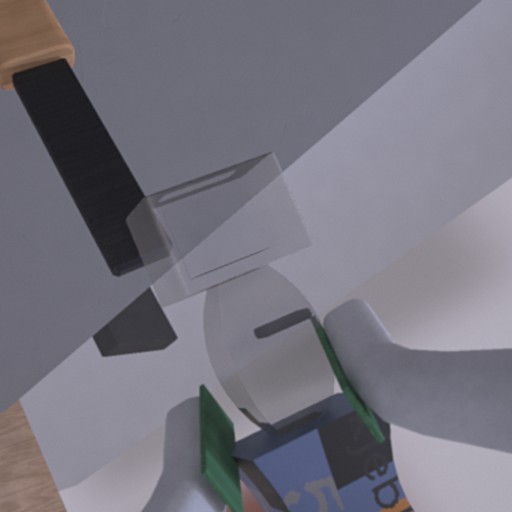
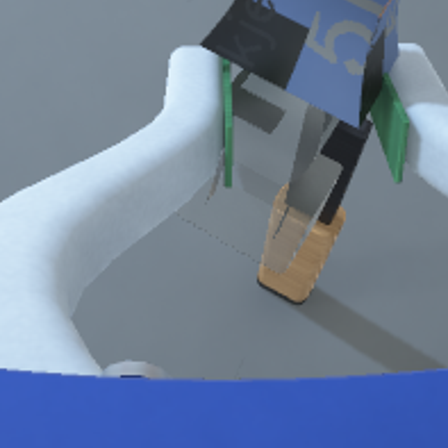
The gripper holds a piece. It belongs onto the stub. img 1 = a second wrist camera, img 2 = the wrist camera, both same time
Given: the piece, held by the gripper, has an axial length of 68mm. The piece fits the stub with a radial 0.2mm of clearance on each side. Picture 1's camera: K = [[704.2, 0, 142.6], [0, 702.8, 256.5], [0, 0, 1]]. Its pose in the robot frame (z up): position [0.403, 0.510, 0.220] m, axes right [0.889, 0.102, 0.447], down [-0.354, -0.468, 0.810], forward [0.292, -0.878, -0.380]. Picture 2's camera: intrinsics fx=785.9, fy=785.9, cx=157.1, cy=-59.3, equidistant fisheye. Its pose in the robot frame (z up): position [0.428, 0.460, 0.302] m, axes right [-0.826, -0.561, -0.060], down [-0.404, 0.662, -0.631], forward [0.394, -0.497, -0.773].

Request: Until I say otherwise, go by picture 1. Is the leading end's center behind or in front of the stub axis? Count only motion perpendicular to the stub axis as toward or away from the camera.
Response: in front
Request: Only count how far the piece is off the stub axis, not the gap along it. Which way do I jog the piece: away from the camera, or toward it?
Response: away
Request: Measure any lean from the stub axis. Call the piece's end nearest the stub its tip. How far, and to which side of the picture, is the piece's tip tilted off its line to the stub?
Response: 7° to the right
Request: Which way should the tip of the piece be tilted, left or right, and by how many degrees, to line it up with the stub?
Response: Left, 7 degrees
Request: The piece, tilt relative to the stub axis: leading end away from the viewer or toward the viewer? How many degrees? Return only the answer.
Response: toward, 16°
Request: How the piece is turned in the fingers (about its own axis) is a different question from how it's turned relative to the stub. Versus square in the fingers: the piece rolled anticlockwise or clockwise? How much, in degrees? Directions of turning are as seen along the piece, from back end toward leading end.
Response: clockwise, 30°
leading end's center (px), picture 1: x=197, y=185
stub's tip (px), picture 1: x=145, y=263
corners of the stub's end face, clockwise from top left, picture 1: x=119, y=271, x=172, y=249, x=170, y=256, x=118, y=277
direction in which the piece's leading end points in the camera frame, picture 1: [-0.38, -0.92, 0.09]
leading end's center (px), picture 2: x=243, y=215
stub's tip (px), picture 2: x=340, y=114
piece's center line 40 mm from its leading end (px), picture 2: x=303, y=51
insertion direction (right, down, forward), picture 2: [0.06, 0.63, 0.77]
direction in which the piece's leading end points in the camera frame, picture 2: [-0.13, 0.80, 0.59]
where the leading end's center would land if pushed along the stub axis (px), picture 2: x=242, y=220
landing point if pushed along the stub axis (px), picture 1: x=190, y=174
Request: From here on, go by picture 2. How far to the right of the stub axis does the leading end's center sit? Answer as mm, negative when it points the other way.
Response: -12.8
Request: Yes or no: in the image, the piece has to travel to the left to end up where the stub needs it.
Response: No
